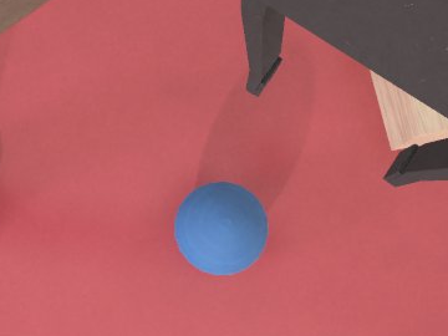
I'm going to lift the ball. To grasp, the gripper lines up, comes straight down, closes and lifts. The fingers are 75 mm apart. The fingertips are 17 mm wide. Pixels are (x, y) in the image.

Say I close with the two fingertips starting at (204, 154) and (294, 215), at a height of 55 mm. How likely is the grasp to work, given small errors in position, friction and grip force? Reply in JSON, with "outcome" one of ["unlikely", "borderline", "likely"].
{"outcome": "unlikely"}
